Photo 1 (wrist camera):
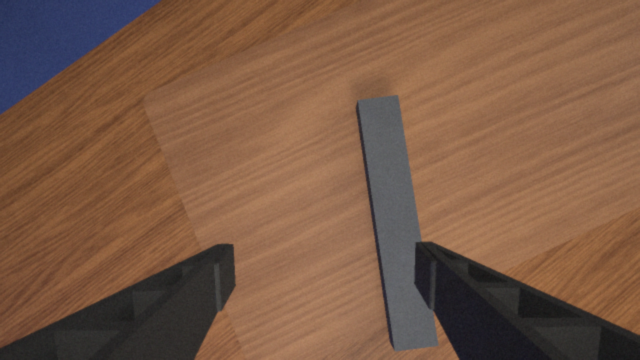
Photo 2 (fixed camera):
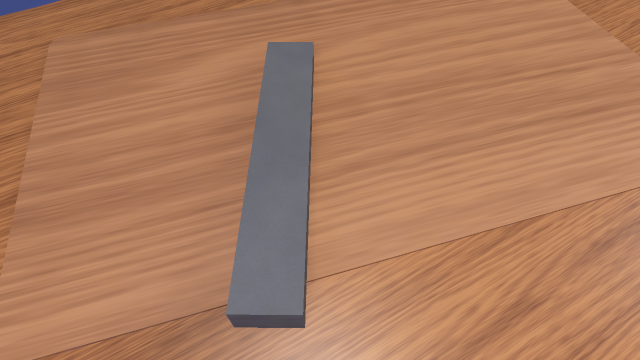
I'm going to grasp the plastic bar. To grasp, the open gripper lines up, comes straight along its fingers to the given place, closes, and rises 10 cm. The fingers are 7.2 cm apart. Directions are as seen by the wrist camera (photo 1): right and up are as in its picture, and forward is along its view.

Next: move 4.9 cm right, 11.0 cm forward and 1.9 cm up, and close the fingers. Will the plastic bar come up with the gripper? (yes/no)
yes

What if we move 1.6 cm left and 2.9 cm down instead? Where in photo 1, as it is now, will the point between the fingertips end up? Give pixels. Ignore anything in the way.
(283, 336)

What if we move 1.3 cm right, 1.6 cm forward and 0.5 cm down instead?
(354, 266)

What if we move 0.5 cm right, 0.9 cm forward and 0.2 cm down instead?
(336, 262)

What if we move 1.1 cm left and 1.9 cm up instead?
(296, 217)

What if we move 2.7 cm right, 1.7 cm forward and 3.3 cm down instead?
(383, 327)

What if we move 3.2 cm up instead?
(324, 183)

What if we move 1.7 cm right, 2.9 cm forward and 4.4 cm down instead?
(358, 338)
